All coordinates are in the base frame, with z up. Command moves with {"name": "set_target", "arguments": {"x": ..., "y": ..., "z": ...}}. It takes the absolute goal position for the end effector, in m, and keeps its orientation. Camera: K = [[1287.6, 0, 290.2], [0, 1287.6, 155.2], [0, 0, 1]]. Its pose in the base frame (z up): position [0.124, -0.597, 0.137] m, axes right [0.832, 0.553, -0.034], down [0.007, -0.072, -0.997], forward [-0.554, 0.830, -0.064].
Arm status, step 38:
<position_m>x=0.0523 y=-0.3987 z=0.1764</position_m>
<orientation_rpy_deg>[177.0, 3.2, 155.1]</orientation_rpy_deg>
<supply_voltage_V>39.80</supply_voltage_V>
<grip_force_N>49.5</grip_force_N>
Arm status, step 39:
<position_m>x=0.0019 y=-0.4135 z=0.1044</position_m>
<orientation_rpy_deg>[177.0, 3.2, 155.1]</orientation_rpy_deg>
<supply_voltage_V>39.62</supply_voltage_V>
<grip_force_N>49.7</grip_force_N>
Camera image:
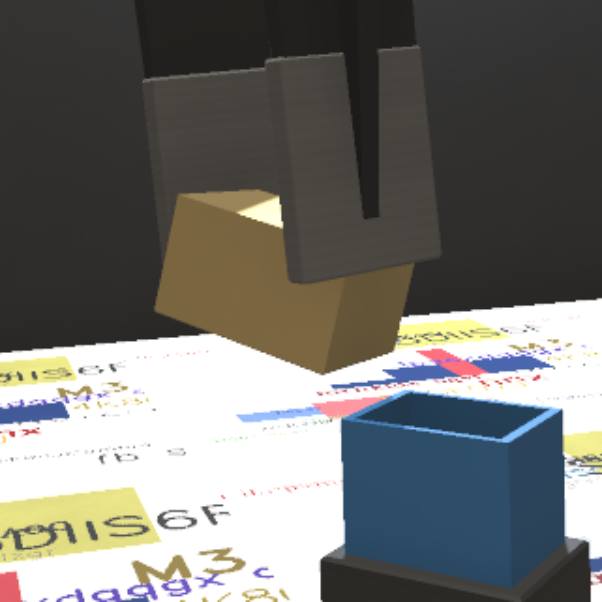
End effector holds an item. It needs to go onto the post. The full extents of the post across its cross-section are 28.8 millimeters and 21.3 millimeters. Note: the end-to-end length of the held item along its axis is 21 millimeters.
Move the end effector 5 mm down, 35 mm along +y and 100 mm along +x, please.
{"name": "set_target", "arguments": {"x": 0.1019, "y": -0.3785, "z": 0.0994}}

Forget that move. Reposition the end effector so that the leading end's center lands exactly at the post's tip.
{"name": "set_target", "arguments": {"x": 0.0357, "y": -0.4137, "z": 0.0942}}

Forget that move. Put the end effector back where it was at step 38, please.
{"name": "set_target", "arguments": {"x": 0.0523, "y": -0.3987, "z": 0.1764}}
